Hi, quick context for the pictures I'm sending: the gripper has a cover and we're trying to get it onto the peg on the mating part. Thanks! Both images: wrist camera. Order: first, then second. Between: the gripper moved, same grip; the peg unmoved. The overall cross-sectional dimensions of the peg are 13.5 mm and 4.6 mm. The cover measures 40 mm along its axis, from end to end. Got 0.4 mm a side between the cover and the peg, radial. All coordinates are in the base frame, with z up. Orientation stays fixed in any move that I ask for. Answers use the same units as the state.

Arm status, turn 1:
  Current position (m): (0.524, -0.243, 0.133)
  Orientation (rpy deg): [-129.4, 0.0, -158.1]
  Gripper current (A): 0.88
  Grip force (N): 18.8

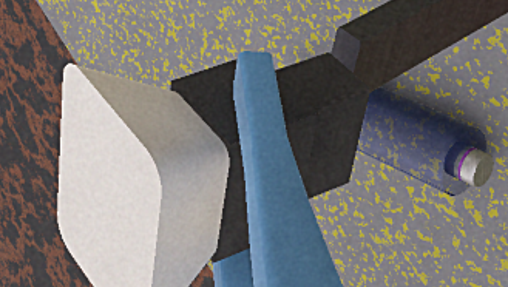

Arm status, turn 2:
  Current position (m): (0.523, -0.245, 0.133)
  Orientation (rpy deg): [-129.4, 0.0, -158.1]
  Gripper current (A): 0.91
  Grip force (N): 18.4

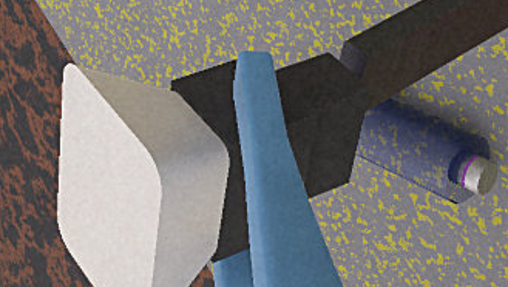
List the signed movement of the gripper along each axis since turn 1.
(-0.001, -0.002, 0.000)
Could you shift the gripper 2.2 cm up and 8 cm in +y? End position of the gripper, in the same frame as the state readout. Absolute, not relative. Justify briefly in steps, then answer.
Now at (0.523, -0.245, 0.133)
Move by (0.000, 0.080, 0.022)
x: 0.523 + 0.000 = 0.523
y: -0.245 + 0.080 = -0.165
z: 0.133 + 0.022 = 0.155
=> (0.523, -0.165, 0.155)
